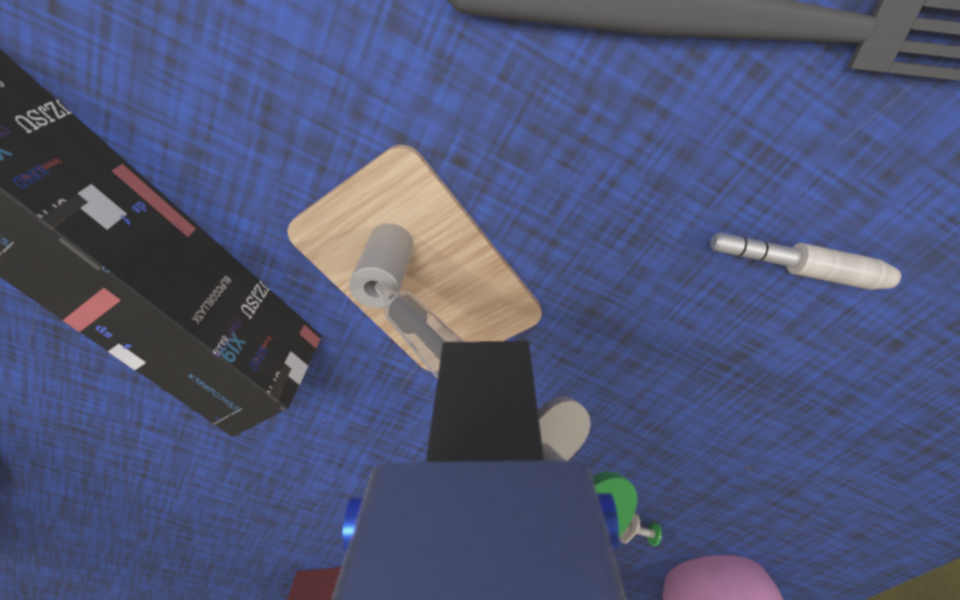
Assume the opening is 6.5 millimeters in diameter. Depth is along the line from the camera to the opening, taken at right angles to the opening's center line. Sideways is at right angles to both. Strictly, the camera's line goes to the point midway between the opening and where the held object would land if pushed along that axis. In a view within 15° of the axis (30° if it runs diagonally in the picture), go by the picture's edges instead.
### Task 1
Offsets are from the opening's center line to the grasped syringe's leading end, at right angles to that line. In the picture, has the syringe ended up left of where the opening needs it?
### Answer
No
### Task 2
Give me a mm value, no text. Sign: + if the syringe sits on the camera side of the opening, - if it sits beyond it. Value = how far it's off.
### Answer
4.1
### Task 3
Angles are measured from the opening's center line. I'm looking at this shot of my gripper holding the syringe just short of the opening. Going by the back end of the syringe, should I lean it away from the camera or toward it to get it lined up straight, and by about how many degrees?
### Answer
Away from the camera, 27°
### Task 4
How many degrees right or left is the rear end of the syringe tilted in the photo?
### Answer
20° right.
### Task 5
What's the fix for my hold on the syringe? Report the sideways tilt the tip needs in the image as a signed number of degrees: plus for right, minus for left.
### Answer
20°
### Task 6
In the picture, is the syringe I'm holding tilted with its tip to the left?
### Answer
Yes
